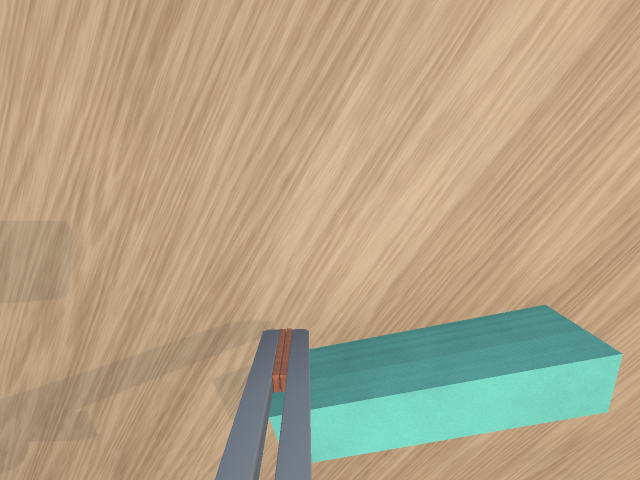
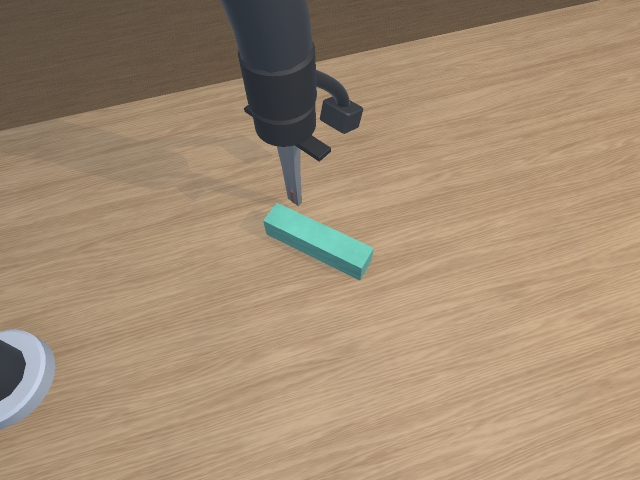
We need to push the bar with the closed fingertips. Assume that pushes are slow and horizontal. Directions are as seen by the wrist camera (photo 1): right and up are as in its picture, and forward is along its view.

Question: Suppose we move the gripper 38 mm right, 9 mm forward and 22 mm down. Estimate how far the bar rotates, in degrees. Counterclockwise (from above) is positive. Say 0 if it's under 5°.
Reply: 13

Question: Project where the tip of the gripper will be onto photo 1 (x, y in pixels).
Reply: (380, 379)
